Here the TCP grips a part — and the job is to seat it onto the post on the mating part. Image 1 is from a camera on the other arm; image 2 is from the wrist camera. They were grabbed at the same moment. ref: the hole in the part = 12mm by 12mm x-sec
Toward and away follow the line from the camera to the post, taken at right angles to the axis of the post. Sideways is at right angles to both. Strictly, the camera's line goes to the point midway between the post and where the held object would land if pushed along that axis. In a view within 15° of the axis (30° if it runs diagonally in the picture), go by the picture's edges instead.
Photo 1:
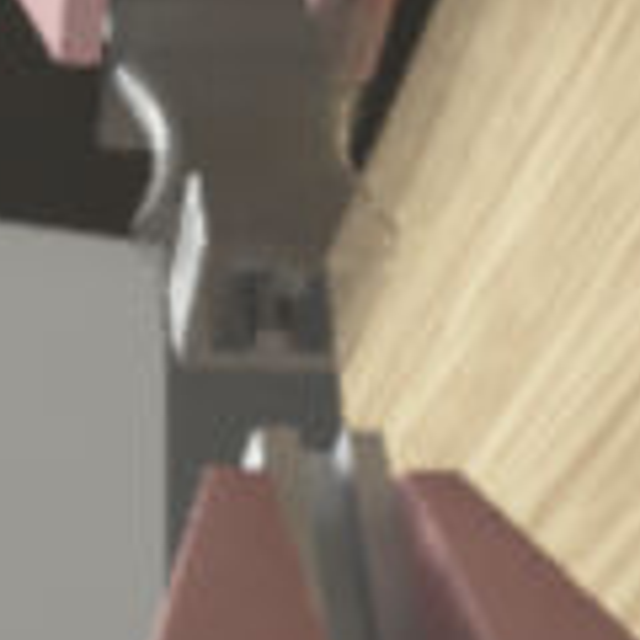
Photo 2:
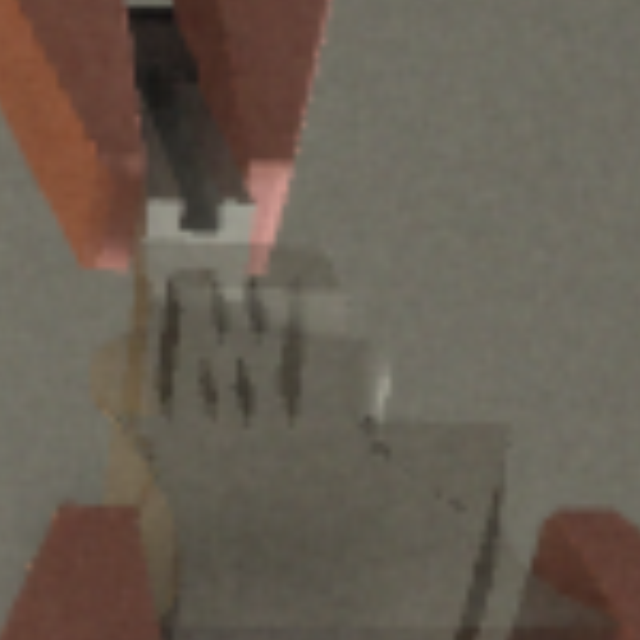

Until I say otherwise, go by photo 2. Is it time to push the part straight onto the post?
Yes. It's lined up and straight, so guide it straight on.
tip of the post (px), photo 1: (306, 465)
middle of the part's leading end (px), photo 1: (281, 312)
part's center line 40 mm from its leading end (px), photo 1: (232, 54)
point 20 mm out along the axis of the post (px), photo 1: (277, 294)
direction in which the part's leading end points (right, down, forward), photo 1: [-0.01, 0.79, -0.62]
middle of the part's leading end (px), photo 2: (224, 328)
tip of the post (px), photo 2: (196, 250)
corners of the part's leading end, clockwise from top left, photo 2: (139, 238), (330, 246), (302, 413), (121, 408)
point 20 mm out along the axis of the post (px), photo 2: (228, 340)
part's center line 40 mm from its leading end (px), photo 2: (310, 583)
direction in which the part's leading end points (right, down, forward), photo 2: [0.00, -0.50, 0.87]
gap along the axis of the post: 17.6 mm
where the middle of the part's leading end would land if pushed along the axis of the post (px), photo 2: (196, 250)
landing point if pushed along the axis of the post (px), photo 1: (306, 465)
